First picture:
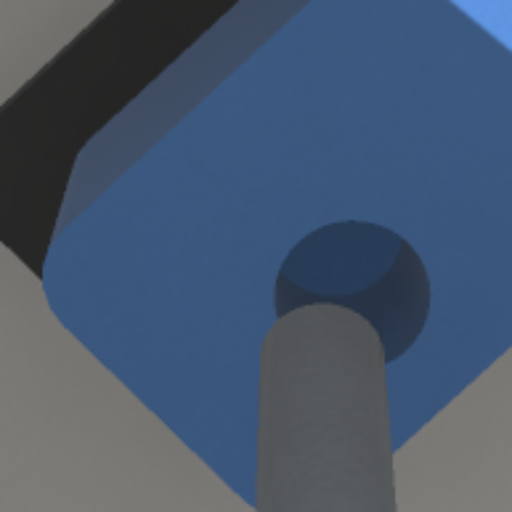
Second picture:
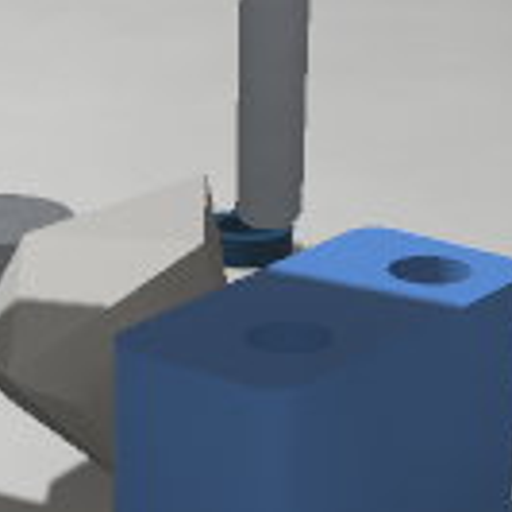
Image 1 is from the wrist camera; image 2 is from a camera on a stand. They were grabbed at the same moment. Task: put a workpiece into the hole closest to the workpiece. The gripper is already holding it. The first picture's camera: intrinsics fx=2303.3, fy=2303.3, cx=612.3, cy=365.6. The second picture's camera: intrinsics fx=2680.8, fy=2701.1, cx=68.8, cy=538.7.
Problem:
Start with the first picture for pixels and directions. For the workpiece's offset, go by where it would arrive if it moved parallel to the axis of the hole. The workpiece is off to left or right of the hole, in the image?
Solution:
Left
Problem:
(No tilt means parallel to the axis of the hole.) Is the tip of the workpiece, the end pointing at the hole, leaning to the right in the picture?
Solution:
Yes
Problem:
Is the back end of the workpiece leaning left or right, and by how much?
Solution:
Left, 3°
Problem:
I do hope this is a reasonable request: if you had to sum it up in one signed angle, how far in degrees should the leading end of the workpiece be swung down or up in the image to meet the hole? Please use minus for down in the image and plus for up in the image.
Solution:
-11°
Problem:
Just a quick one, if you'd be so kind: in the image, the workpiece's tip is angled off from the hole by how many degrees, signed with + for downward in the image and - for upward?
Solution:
-11°
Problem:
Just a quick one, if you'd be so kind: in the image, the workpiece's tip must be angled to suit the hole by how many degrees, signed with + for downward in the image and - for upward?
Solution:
+11°
